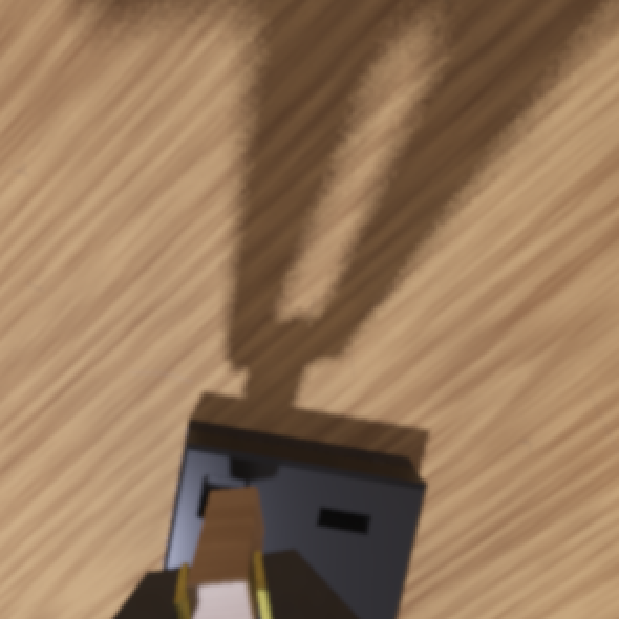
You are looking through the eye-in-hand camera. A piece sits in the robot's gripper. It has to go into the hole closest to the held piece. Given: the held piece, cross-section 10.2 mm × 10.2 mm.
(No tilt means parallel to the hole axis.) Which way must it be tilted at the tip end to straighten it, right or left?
left
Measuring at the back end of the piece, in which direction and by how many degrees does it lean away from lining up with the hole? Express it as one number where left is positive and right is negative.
+5.9°
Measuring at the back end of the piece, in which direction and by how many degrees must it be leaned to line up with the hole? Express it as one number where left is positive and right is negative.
-5.9°
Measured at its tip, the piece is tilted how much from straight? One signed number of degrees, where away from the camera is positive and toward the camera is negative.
-3.0°
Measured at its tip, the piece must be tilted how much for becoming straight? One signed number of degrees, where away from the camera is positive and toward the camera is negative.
+3.0°
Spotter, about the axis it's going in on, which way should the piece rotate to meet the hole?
Clockwise
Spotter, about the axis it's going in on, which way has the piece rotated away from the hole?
Counterclockwise
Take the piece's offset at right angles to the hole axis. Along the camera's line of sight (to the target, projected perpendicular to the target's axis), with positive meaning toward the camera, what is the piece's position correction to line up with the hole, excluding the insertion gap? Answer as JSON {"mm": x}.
{"mm": -2.6}
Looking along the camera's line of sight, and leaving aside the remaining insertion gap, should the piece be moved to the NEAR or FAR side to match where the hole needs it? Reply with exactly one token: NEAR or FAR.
FAR
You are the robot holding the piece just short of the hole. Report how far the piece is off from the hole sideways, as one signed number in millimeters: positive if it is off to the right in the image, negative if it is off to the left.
+3.2 mm
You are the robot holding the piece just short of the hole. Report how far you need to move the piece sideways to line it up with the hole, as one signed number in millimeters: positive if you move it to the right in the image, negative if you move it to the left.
-3.2 mm
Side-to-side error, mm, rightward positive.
3.2 mm
